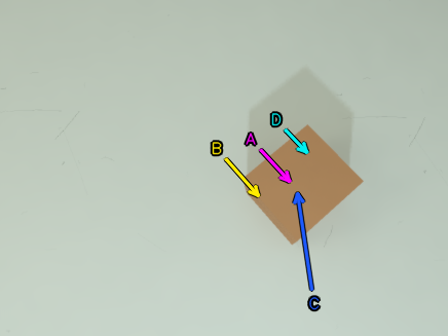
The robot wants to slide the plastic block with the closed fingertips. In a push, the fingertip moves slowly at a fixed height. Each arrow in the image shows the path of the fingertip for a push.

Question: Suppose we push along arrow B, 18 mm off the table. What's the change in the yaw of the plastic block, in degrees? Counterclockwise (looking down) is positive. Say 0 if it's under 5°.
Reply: 19
